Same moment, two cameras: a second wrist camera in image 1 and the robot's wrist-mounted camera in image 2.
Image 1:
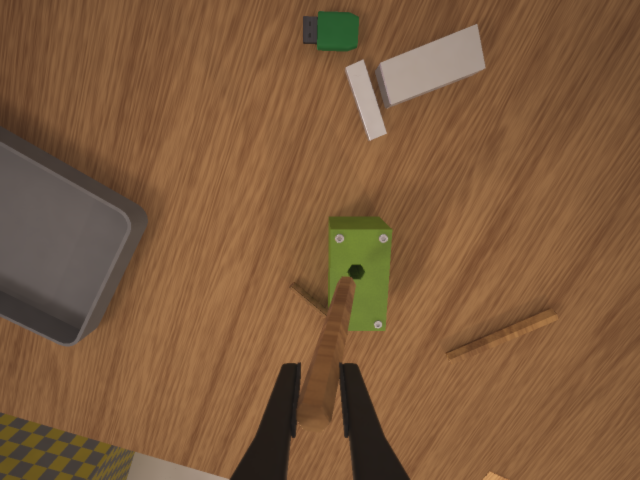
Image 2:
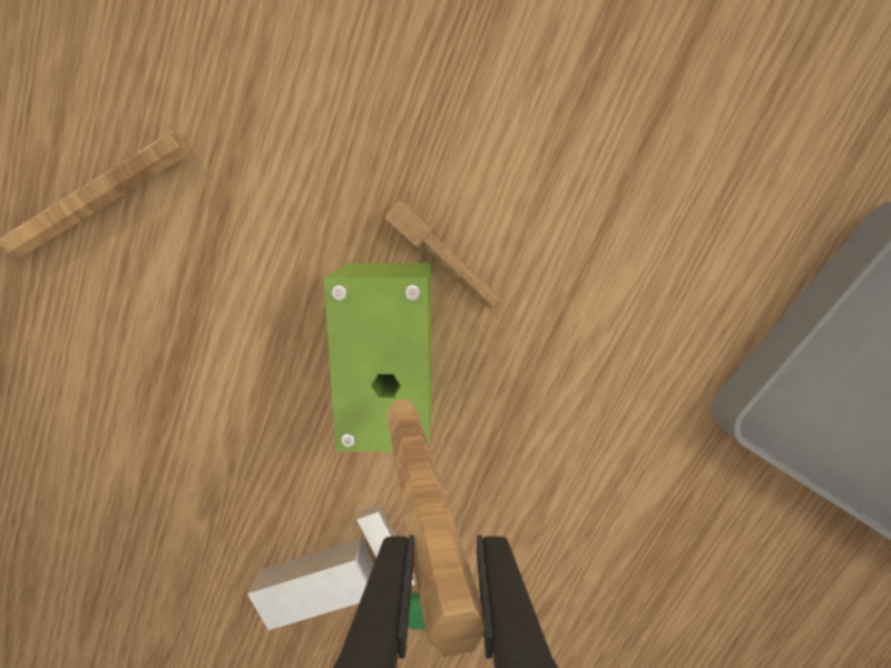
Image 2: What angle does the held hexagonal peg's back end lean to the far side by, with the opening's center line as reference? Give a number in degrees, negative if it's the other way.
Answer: -3.2
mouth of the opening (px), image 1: (356, 272)

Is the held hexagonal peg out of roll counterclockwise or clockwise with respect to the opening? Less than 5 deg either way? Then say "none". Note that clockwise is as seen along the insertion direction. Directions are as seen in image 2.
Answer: none
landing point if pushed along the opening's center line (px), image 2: (406, 389)
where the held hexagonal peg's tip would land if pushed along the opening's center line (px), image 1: (343, 270)
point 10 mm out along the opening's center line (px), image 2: (382, 396)
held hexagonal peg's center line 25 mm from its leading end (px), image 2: (410, 446)
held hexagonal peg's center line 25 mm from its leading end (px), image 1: (341, 304)
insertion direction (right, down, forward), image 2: [0.00, -0.27, 0.96]

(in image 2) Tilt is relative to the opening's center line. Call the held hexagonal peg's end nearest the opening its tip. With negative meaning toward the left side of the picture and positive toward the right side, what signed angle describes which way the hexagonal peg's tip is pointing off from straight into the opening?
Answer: -10.6°

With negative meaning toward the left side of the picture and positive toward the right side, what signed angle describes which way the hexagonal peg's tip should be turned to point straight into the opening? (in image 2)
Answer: +10.6°
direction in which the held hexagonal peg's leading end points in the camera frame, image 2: [-0.19, -0.26, 0.95]
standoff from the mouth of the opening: 21 mm
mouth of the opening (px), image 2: (385, 386)
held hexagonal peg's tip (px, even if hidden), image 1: (346, 283)
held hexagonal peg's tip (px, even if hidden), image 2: (401, 411)
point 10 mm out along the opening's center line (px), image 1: (358, 278)

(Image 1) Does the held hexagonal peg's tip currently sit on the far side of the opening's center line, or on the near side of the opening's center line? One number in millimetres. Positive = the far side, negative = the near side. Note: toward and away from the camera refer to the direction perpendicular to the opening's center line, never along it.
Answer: -3

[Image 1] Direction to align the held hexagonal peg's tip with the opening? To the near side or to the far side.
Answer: far side
